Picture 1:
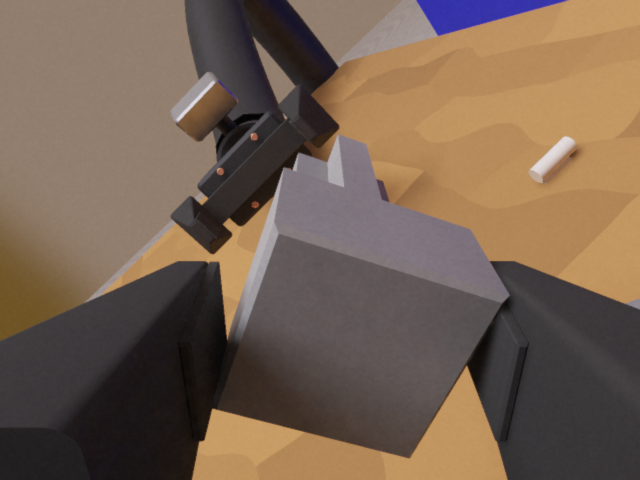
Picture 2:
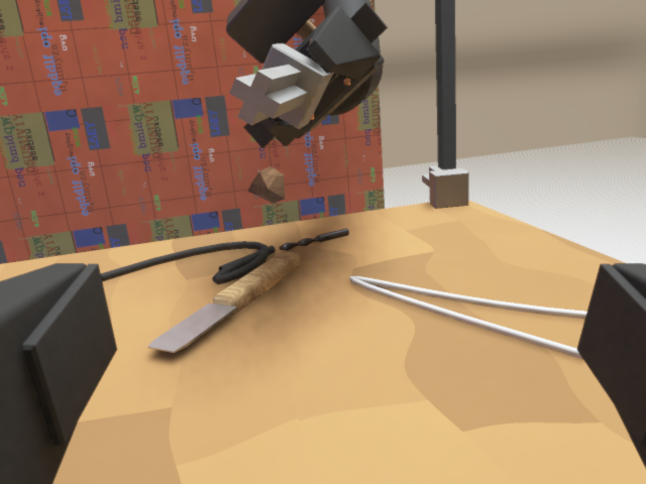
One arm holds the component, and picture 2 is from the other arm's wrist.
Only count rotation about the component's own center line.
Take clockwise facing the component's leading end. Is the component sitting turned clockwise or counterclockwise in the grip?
counterclockwise

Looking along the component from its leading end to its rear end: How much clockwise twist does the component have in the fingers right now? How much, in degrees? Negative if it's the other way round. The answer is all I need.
-19

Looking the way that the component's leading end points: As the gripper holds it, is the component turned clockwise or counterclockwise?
clockwise

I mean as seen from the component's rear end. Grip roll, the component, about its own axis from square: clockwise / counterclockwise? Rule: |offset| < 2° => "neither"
clockwise
